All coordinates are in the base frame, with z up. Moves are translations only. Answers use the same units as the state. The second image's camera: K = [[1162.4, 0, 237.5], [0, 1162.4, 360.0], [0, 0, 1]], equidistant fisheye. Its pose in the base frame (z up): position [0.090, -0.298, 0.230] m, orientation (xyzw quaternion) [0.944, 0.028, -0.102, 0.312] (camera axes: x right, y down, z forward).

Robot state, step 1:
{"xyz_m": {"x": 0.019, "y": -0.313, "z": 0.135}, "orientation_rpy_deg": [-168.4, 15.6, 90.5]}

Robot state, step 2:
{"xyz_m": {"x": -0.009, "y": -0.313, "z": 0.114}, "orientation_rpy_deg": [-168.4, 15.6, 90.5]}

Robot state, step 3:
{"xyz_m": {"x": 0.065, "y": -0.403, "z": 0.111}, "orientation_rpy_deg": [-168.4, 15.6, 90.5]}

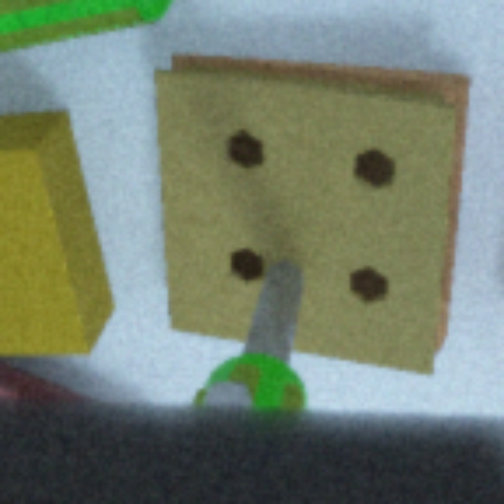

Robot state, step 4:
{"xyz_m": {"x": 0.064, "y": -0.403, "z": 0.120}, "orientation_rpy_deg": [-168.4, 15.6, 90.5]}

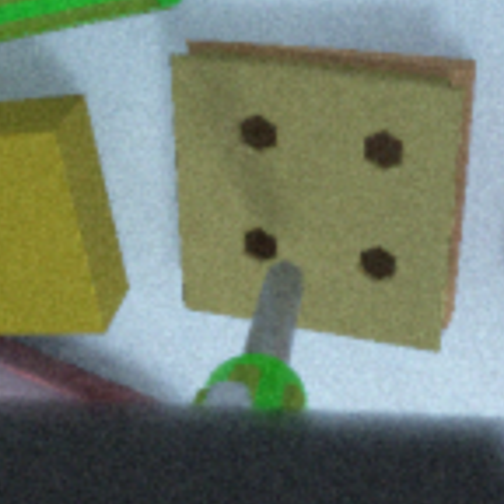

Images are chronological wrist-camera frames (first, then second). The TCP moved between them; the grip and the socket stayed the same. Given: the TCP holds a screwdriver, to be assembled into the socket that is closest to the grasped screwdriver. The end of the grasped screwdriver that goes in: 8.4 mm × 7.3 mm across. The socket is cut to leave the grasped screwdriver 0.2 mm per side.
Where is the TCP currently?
{"x": 0.064, "y": -0.403, "z": 0.120}
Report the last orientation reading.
[-168.4, 15.6, 90.5]
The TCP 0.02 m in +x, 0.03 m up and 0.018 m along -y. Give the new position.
{"x": 0.084, "y": -0.421, "z": 0.150}
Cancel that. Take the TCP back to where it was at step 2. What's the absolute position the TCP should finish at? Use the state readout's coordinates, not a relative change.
{"x": -0.009, "y": -0.313, "z": 0.114}
